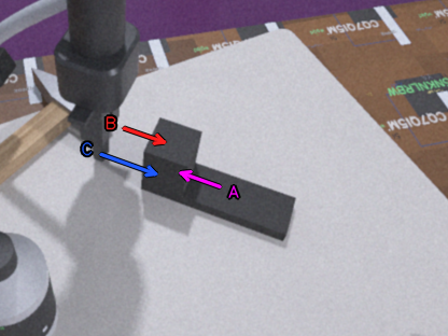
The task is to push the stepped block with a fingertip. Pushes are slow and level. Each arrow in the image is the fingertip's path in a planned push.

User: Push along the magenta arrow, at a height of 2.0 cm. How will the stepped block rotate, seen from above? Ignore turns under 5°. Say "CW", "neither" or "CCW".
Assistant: neither
